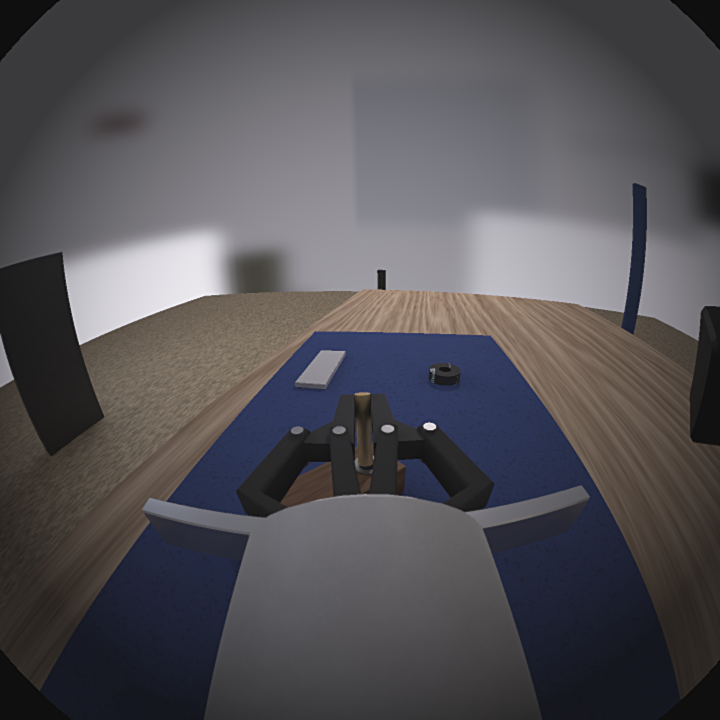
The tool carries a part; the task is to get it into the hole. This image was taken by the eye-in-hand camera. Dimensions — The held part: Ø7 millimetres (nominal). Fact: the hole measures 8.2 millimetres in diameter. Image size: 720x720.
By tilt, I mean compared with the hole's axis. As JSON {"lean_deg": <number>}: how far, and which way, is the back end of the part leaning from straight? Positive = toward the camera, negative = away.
{"lean_deg": -19}
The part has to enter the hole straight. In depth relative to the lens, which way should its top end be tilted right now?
Toward the lens
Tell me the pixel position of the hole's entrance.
(367, 463)
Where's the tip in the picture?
(365, 463)
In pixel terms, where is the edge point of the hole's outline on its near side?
(367, 469)
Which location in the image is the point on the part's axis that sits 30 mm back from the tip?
(362, 401)
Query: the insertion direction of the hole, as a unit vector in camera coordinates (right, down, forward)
[0.02, 0.93, 0.37]
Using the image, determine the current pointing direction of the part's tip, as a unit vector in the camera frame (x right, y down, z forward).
[0.04, 1.00, 0.05]
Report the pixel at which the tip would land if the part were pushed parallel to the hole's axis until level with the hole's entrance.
(365, 465)
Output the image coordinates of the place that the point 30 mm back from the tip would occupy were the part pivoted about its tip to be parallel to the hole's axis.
(364, 410)
